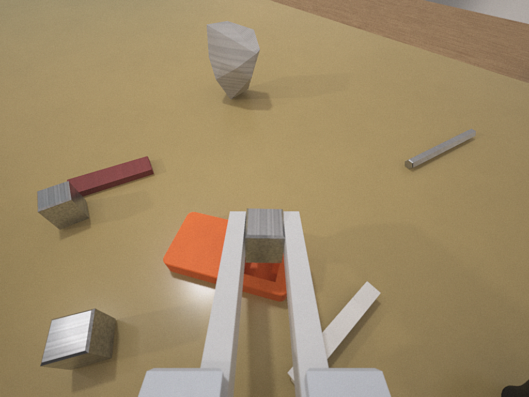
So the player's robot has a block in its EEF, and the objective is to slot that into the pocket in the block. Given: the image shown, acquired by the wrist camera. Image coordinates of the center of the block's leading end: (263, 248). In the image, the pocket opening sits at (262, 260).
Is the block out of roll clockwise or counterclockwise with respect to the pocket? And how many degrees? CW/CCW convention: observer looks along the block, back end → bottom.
counterclockwise, 15°

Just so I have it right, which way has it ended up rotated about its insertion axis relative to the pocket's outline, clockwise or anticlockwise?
Anticlockwise

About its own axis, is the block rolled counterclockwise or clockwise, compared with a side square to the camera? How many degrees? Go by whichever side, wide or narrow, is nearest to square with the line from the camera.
counterclockwise, 3°

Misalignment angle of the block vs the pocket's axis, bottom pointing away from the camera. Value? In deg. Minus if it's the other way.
-7

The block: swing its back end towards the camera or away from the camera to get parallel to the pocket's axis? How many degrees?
towards, 7°

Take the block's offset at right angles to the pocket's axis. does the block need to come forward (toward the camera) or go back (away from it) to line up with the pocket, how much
forward, 1 mm

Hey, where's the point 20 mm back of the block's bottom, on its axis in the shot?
(265, 222)

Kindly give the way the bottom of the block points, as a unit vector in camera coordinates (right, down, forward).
[-0.03, 0.72, 0.70]

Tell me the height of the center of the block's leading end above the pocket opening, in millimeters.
11 mm

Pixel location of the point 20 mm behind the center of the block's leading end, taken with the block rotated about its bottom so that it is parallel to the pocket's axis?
(263, 227)
